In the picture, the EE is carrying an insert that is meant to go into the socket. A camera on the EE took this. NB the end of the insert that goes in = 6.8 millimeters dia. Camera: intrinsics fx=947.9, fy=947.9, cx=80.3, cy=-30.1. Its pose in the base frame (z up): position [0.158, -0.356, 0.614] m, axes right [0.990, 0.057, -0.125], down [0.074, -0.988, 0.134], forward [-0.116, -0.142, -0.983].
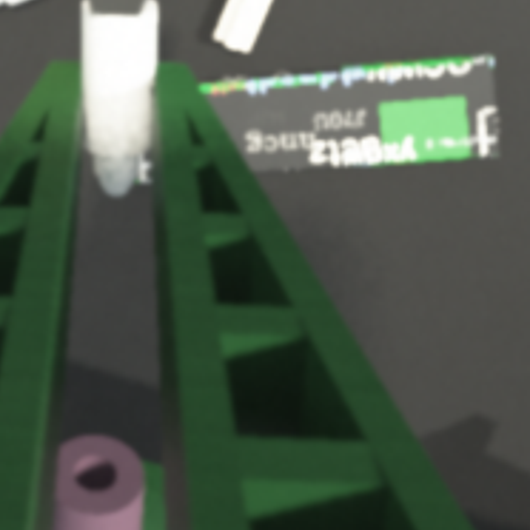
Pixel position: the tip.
(116, 189)

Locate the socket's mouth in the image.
(95, 473)

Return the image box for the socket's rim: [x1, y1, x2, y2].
[73, 455, 117, 491]

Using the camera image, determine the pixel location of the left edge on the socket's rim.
(73, 471)

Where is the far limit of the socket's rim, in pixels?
(96, 455)

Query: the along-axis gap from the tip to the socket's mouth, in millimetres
50.0 mm

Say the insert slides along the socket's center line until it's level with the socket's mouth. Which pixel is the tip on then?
(101, 462)

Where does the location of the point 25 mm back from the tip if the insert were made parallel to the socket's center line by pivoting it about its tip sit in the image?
(124, 28)

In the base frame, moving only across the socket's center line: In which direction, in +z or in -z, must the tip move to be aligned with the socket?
+z

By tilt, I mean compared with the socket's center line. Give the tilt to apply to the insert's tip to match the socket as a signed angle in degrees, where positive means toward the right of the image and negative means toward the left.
-2°

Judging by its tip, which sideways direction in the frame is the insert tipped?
Right

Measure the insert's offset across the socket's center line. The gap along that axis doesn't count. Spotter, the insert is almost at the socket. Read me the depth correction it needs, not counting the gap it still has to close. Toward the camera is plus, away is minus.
+2.2 mm

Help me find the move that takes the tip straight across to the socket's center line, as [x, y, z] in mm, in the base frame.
[-0.7, -0.4, 2.2]

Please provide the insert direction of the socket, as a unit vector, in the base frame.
[0.00, -0.99, -0.17]

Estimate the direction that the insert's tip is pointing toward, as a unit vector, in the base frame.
[0.03, -0.98, -0.19]

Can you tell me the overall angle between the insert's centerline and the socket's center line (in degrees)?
2°
